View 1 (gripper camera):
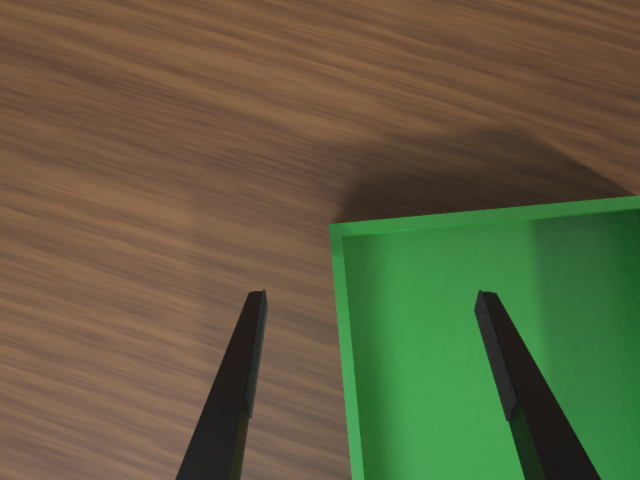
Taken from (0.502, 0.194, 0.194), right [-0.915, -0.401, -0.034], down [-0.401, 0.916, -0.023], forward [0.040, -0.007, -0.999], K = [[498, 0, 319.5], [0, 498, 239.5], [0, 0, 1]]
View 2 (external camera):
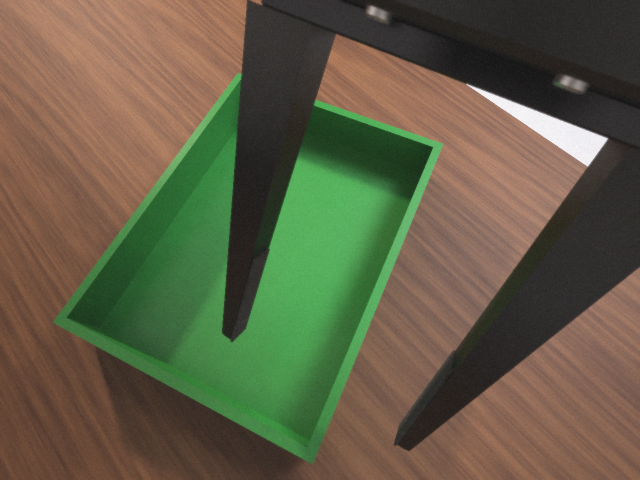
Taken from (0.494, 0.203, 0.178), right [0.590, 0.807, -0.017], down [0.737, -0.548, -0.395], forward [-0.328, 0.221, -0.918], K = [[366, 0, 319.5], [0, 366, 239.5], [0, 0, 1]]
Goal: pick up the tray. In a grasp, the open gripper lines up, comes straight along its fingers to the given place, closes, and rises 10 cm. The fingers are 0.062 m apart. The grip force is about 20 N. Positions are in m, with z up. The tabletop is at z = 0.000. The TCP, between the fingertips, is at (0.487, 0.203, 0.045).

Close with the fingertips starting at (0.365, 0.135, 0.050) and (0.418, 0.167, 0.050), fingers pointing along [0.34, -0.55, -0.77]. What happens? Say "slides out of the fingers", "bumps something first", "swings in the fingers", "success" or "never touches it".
never touches it
